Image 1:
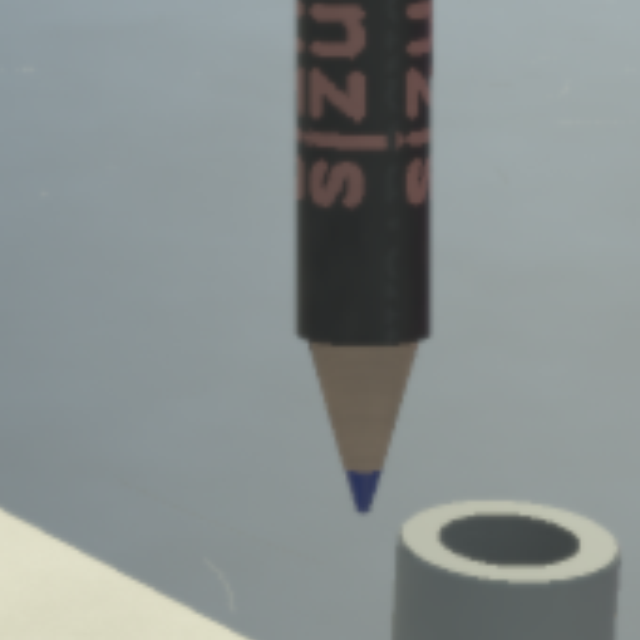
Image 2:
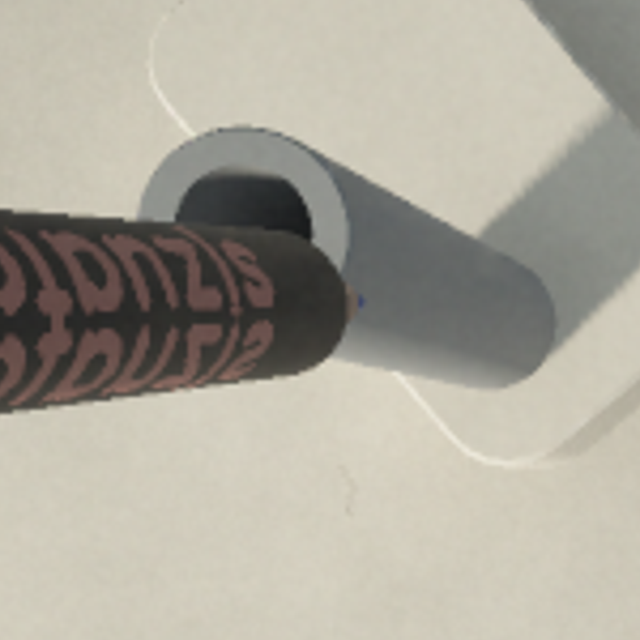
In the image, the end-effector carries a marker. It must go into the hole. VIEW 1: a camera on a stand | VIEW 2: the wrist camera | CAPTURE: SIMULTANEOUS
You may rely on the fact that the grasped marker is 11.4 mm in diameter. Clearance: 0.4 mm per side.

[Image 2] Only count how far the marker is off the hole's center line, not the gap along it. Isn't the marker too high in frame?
No
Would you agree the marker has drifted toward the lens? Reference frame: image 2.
Yes
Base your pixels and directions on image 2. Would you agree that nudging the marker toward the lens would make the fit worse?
Yes
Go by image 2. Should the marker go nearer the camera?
No
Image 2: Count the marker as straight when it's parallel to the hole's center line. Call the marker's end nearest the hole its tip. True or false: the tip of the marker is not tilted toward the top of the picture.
False
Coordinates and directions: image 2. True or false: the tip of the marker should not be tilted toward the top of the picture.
True
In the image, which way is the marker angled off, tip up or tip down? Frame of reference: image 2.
Tip up
